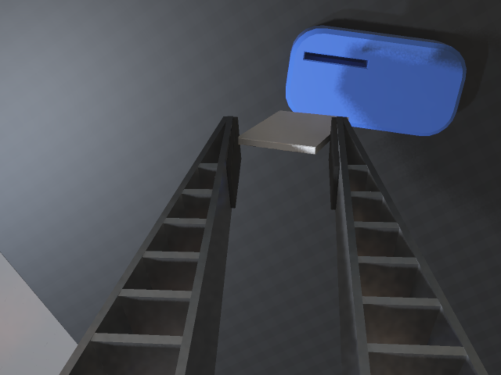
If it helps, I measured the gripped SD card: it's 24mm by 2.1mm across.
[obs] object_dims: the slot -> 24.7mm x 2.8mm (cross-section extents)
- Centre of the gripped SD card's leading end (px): [313, 116]
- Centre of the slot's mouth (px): [336, 59]
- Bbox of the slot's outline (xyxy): [304, 52, 368, 67]
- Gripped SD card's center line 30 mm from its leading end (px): [277, 143]
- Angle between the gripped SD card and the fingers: 30 degrees
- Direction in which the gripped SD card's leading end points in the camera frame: [0.43, -0.36, 0.82]
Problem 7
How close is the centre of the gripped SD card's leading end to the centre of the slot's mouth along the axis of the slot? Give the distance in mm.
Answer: Hard to tell when looking along the axis: about 38 to 60 mm. A side view would settle it.
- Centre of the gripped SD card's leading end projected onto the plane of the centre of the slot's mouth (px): [310, 92]
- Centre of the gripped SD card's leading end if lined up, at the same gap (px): [344, 77]
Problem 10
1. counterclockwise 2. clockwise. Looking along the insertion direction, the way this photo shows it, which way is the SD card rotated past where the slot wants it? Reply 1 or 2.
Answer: 1
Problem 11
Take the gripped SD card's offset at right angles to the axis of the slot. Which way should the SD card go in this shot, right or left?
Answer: It should go right.
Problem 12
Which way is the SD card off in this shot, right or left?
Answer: It's off to the left.
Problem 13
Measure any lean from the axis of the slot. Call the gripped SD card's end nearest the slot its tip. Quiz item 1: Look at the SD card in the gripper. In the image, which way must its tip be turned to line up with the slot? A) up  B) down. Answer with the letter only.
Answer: B
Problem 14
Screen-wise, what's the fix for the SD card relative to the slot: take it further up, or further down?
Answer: Take it further up on the screen.
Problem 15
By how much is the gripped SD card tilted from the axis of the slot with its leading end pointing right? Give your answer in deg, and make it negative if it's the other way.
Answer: 21
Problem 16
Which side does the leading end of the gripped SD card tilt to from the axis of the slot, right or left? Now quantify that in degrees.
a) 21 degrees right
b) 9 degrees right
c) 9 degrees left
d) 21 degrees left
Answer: a
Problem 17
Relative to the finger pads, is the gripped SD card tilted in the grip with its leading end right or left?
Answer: Right
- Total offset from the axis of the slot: 15.9 mm
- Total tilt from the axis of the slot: 21 degrees
